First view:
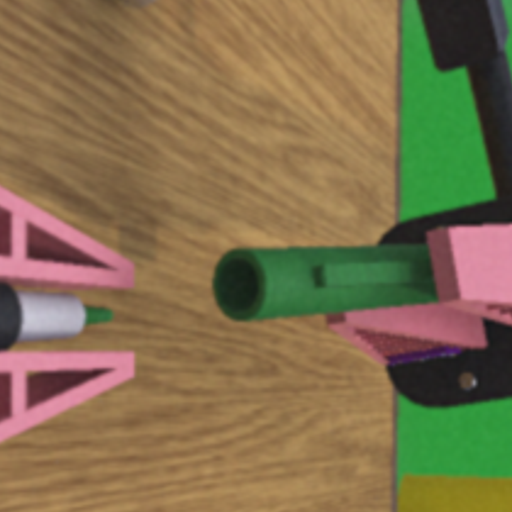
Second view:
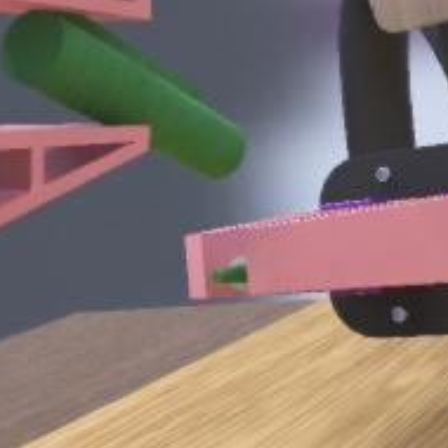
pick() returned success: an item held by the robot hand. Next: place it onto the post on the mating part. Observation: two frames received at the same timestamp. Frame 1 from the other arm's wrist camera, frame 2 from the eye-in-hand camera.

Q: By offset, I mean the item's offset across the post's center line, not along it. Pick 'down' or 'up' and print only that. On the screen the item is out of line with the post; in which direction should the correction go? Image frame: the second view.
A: down
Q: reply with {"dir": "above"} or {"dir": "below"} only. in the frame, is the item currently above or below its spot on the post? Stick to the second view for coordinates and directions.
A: {"dir": "above"}
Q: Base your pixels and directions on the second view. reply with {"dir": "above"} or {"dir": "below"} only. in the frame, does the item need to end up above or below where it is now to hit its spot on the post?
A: {"dir": "below"}
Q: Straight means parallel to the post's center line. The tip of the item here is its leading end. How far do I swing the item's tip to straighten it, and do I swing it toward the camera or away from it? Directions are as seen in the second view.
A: 2°, toward the camera
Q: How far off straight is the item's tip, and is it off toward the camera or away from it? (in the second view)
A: 2°, away from the camera
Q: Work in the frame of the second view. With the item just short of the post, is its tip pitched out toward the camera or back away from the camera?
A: Back away from the camera
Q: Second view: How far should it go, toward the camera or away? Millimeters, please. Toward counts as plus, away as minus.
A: -2.4 mm
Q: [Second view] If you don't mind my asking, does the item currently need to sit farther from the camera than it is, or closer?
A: farther
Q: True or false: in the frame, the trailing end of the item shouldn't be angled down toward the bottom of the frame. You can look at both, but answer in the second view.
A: False
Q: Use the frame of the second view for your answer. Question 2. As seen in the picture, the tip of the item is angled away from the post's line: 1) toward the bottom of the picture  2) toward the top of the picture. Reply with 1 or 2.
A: 1
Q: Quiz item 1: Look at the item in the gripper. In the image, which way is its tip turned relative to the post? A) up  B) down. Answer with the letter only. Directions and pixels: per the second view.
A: B
